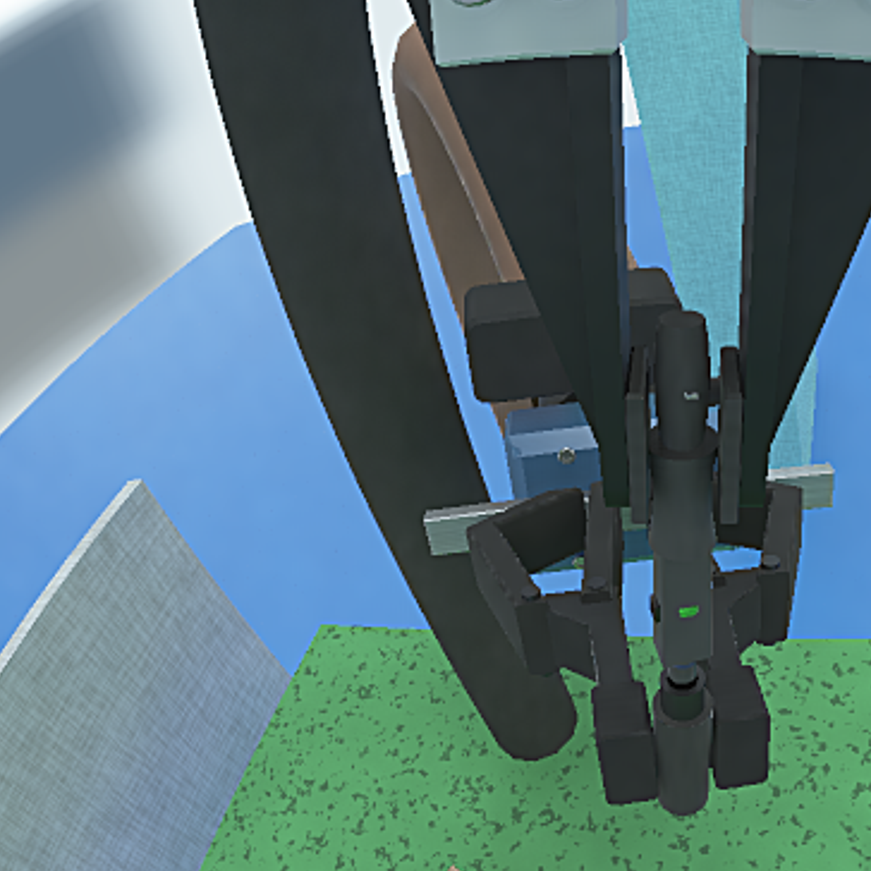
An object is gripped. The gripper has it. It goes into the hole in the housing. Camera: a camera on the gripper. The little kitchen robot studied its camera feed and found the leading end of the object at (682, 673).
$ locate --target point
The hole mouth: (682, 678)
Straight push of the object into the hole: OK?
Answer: Yes. It's lined up and straight, so push it straight in.
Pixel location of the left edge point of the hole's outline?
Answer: (666, 678)
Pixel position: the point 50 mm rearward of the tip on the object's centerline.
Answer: (682, 423)
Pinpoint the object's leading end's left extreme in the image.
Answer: (668, 673)
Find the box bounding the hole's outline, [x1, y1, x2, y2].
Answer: [666, 666, 698, 690]
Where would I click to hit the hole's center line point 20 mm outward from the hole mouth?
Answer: (682, 596)
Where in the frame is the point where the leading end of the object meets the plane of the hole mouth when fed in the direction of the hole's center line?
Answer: (682, 678)
